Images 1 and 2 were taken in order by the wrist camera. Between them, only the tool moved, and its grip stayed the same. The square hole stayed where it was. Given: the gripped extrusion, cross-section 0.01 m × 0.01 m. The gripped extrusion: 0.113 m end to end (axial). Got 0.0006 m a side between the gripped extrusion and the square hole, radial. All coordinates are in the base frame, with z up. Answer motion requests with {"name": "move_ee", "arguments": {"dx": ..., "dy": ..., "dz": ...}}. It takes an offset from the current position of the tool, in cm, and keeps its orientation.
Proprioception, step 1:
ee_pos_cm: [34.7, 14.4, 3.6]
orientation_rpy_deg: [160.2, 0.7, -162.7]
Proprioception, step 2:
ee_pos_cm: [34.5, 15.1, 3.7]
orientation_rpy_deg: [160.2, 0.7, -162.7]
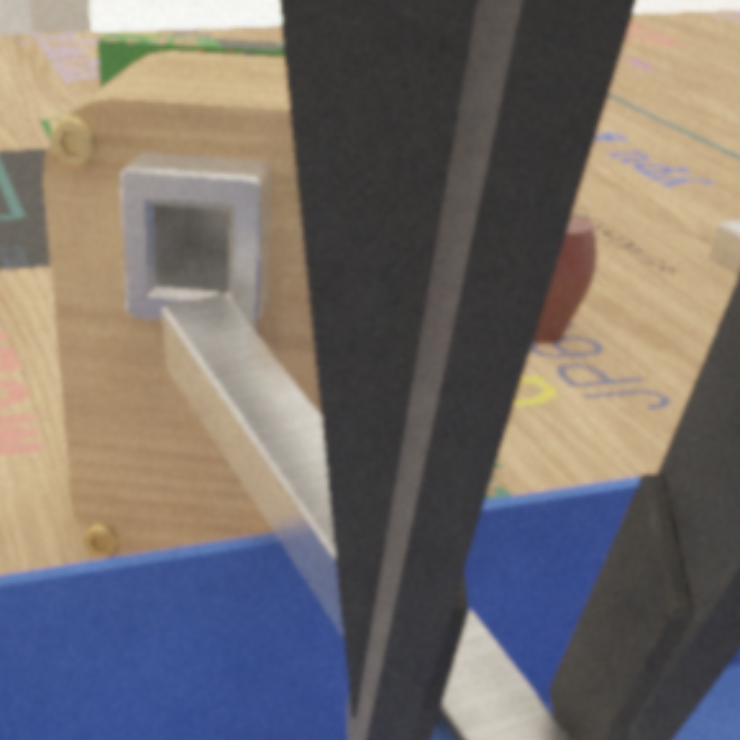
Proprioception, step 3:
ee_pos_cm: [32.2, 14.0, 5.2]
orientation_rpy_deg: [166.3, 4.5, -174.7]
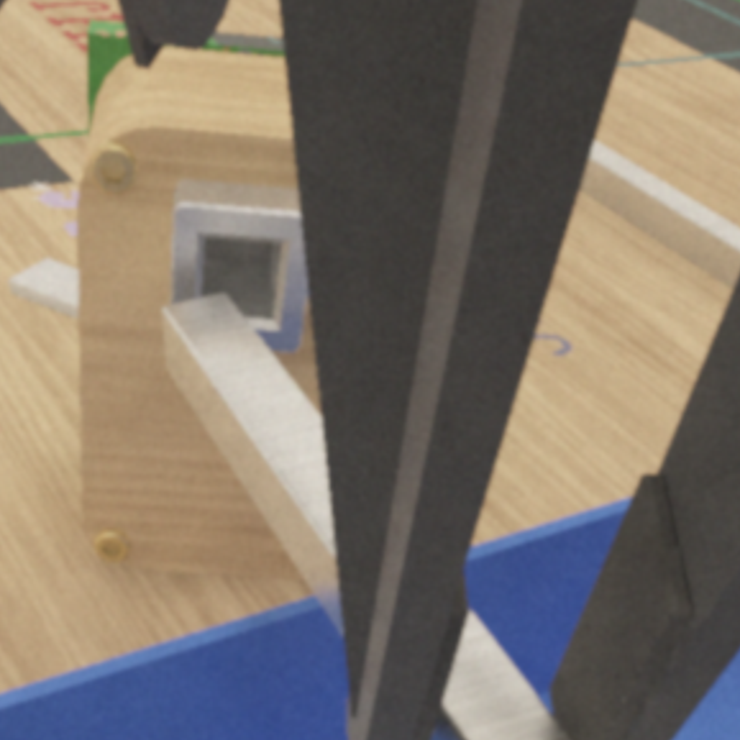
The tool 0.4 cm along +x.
{"name": "move_ee", "arguments": {"dx": 0.4, "dy": 0.0, "dz": 0.0}}
